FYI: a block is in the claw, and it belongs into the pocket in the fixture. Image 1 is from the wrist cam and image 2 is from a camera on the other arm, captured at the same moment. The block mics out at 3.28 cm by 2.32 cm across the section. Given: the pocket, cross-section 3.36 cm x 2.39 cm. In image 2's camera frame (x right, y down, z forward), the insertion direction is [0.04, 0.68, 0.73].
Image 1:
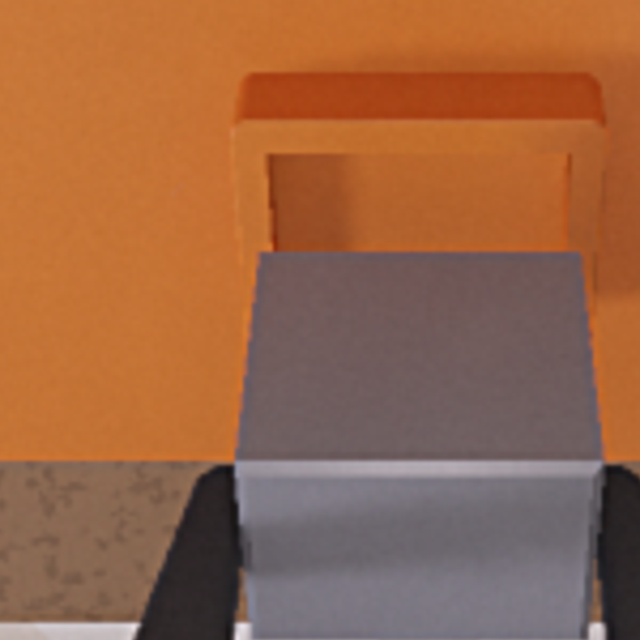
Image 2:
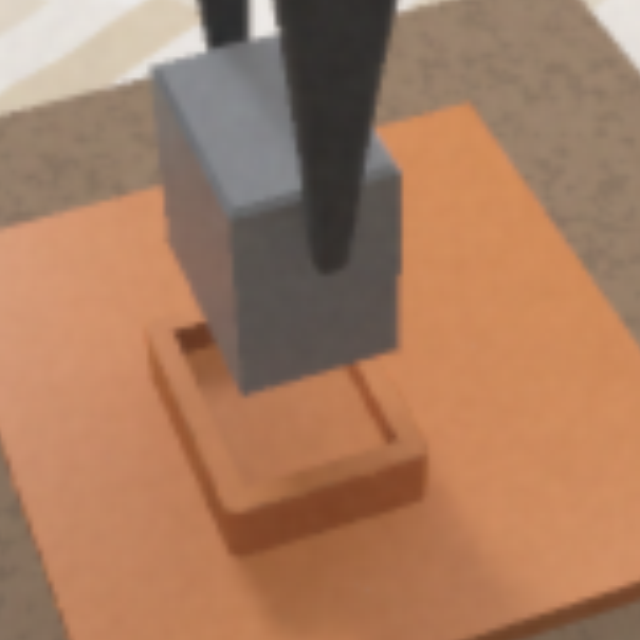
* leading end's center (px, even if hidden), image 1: (419, 336)
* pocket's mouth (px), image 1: (419, 244)
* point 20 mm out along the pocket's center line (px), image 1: (419, 350)
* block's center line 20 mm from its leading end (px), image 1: (419, 458)
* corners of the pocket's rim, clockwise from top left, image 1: (266, 152), (572, 152), (560, 328), (277, 328)
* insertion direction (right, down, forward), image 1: [0.00, -0.67, 0.74]
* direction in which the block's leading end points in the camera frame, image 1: [0.00, -0.67, 0.74]
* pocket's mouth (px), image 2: (281, 384)
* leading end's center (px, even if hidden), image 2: (280, 299)
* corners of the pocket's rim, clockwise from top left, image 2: (172, 330), (316, 289), (398, 440), (244, 488)
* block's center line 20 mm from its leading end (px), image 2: (275, 196)
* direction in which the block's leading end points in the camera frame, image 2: [0.04, 0.68, 0.73]
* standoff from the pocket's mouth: 18 mm
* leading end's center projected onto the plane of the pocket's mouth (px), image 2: (284, 383)
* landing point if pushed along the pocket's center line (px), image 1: (419, 241)
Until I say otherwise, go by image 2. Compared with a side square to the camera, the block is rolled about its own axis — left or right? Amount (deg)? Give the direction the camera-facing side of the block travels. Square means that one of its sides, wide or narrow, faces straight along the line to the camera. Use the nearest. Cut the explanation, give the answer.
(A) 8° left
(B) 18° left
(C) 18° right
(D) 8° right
C
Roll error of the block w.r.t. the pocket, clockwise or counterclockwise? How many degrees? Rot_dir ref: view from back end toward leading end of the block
0°
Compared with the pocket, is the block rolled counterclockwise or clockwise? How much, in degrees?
0°
